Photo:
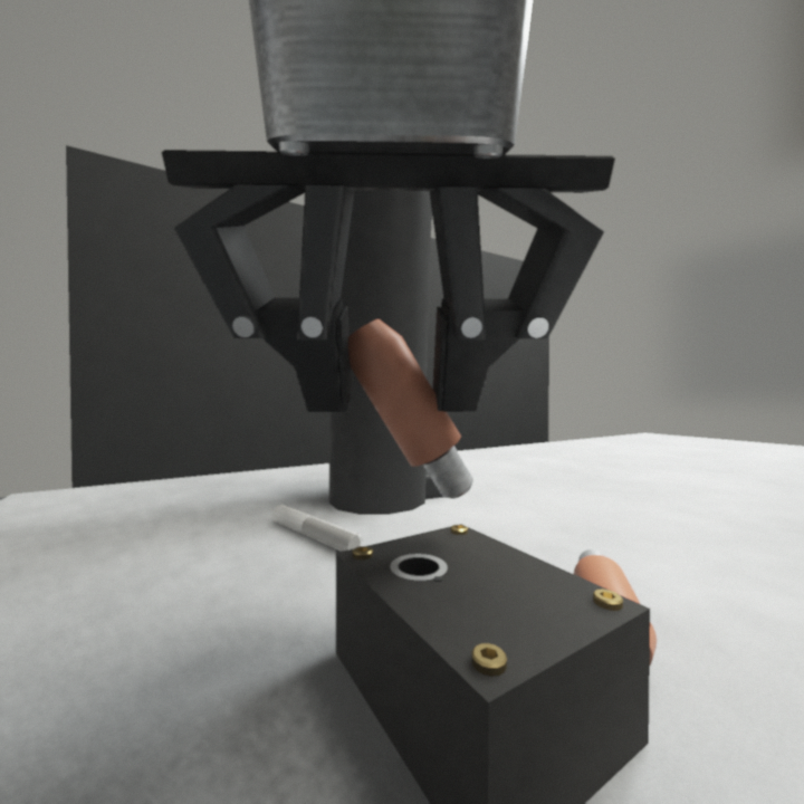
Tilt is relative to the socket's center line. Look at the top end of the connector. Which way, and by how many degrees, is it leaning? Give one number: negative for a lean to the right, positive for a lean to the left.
+30°

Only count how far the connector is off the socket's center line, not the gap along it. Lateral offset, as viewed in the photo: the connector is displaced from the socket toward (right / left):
Right

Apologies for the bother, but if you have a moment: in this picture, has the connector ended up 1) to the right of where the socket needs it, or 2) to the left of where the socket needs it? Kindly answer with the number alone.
1

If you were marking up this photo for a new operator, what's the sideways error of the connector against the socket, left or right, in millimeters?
Right, 11.0 mm

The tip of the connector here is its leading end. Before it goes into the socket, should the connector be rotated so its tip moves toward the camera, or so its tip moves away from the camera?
It should be rotated so its tip moves toward the camera.

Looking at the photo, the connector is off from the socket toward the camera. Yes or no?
No

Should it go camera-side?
Yes.
